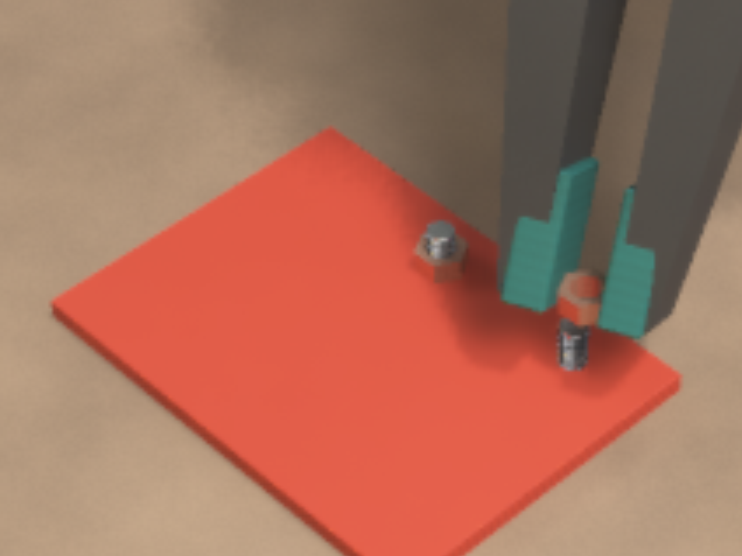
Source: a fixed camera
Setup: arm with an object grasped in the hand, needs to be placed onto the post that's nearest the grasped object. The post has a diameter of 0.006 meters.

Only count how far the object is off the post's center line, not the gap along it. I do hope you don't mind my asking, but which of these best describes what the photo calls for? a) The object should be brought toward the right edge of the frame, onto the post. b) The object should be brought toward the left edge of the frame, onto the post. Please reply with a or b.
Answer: b
